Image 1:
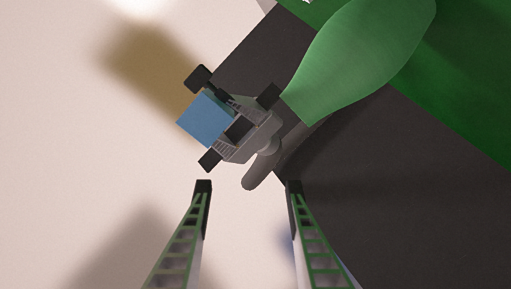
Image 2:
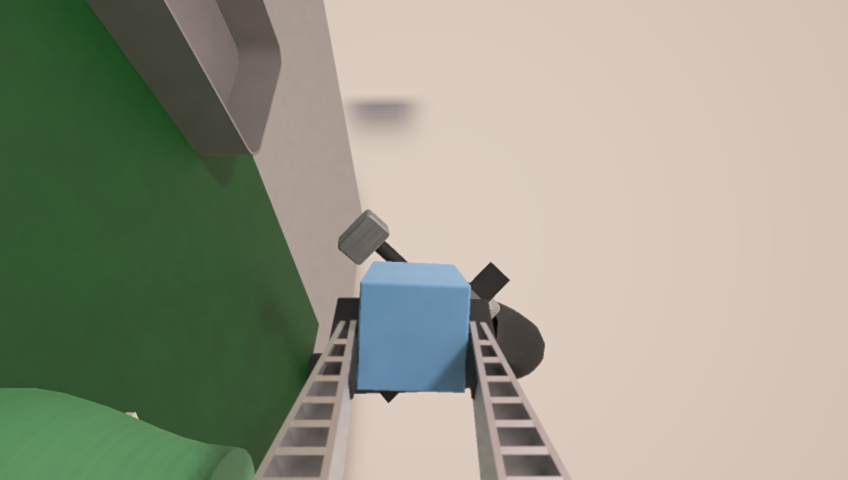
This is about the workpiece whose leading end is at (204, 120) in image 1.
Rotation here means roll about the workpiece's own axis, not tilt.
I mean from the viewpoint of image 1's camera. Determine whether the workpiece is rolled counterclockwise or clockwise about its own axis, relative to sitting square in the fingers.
counterclockwise
